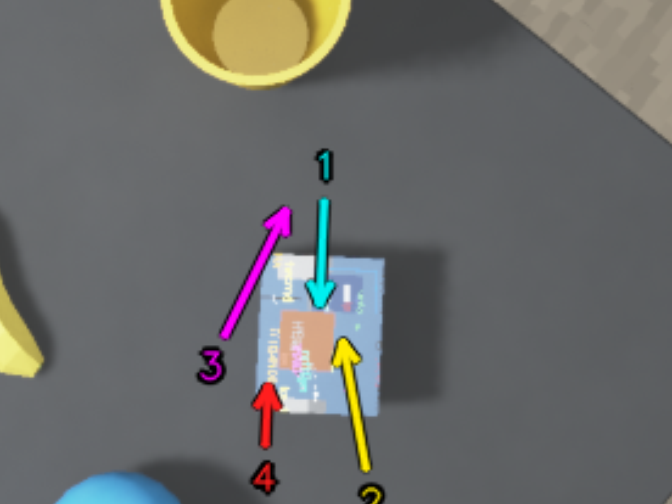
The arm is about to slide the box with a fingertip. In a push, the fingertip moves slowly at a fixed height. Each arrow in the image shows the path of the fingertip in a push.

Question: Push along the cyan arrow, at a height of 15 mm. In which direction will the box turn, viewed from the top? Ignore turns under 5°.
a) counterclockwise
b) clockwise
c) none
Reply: c
